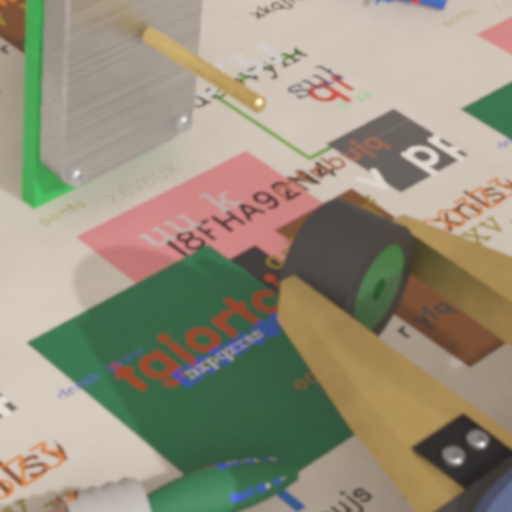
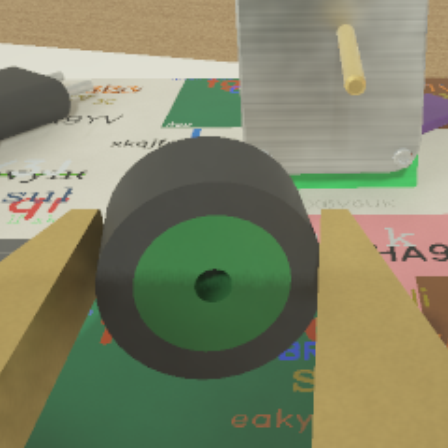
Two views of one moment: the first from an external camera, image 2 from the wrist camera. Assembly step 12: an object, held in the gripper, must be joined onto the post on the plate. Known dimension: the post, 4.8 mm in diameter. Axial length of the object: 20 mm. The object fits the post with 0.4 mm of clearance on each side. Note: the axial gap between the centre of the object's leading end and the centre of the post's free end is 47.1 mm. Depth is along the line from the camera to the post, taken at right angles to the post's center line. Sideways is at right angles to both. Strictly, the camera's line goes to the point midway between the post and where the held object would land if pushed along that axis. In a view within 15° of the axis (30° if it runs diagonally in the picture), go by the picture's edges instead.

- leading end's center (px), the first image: [313, 259]
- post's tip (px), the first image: [262, 106]
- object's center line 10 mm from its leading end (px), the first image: [346, 274]
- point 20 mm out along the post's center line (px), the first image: [315, 140]
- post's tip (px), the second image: [355, 86]
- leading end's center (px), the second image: [206, 226]
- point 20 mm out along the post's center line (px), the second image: [361, 119]
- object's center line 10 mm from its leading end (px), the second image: [210, 254]
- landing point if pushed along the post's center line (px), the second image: [231, 124]
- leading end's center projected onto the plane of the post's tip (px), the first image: [185, 172]

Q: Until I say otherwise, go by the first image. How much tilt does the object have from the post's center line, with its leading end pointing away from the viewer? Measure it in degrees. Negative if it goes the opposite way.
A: -5

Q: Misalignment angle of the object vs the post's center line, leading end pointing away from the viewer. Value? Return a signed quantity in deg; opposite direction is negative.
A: -5

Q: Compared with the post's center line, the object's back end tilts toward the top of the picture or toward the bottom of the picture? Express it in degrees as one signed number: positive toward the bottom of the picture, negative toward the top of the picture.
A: -8

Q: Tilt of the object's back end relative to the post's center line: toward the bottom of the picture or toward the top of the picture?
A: up

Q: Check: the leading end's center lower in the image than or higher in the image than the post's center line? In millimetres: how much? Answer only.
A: 26.0 mm lower

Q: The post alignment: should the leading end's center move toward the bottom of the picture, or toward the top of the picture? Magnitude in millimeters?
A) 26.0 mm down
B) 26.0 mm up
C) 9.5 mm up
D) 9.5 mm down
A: B

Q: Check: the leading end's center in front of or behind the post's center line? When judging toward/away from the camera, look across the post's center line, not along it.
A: in front

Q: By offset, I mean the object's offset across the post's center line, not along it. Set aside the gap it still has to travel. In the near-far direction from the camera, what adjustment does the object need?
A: Move it farther from the camera.

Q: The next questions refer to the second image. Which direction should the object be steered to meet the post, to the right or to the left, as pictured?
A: It should be steered to the right.

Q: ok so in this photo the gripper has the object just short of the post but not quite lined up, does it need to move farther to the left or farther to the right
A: farther to the right
